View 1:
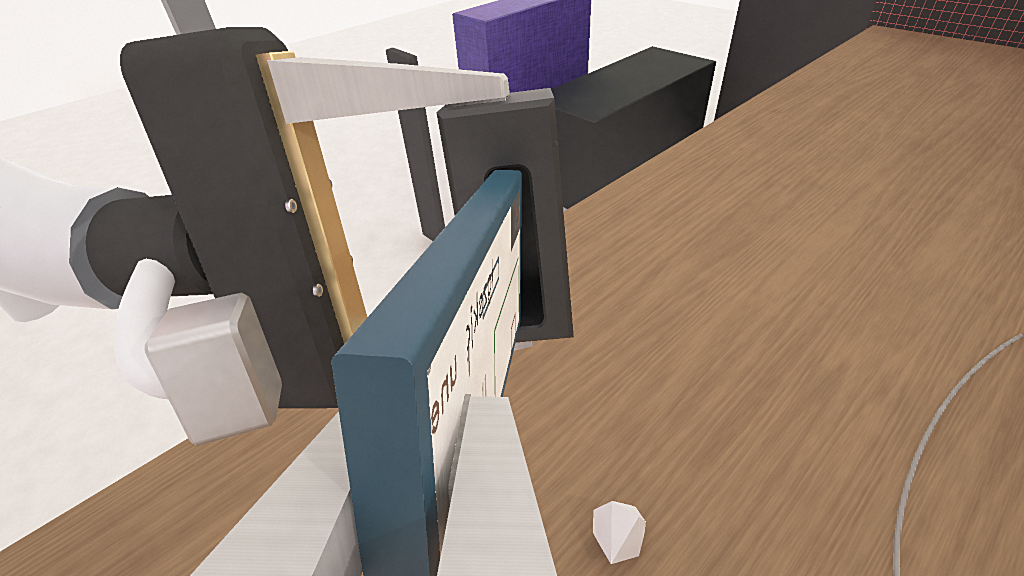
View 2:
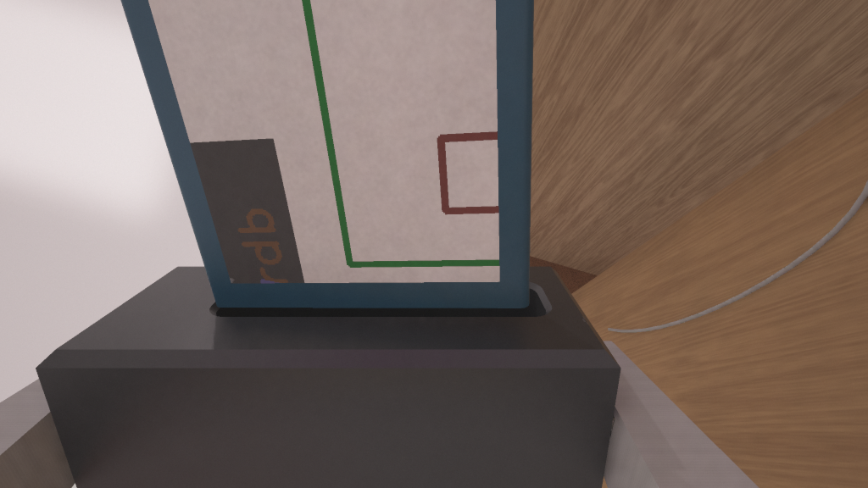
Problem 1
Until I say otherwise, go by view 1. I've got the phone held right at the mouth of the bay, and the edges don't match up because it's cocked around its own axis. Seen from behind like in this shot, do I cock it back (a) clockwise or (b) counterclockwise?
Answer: b
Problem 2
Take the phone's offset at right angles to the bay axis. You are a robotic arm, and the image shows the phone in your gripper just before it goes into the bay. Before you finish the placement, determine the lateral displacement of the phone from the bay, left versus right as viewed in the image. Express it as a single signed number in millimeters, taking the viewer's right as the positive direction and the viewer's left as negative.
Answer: -3.5 mm
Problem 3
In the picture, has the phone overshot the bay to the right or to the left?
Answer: It has overshot to the left.
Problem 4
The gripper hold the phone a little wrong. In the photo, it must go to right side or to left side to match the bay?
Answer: Right side
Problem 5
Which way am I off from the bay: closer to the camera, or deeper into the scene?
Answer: Closer to the camera.
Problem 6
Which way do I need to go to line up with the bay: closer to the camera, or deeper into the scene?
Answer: Deeper into the scene.
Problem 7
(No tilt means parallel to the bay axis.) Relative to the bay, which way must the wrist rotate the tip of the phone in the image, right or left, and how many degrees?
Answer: Left, 5 degrees
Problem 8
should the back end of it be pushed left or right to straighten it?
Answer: right
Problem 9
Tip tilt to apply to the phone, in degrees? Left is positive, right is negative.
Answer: +5°
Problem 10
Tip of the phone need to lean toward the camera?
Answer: Yes
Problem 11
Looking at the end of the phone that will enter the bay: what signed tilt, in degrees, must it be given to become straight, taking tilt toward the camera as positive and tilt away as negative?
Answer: 3°
